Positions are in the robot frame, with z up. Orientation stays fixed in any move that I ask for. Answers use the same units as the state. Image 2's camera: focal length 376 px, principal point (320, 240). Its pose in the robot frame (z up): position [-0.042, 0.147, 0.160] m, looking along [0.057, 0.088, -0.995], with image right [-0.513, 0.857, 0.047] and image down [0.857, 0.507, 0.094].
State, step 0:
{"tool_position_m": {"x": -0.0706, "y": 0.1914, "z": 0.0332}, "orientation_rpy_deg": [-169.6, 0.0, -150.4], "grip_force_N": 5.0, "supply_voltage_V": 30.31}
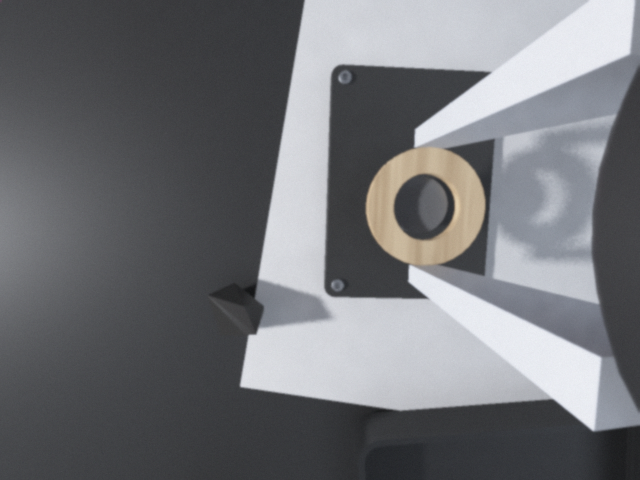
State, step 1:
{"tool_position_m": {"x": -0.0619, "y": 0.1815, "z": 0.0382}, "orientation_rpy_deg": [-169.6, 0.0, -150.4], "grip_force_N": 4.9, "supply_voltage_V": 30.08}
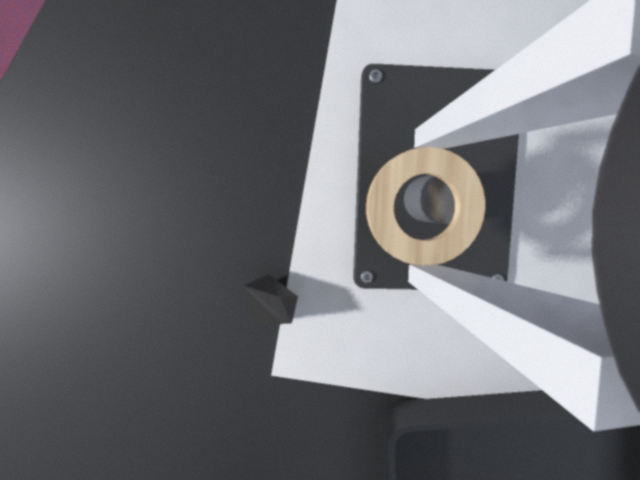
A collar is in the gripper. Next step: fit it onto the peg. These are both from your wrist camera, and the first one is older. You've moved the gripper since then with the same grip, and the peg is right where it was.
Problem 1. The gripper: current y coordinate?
0.1815
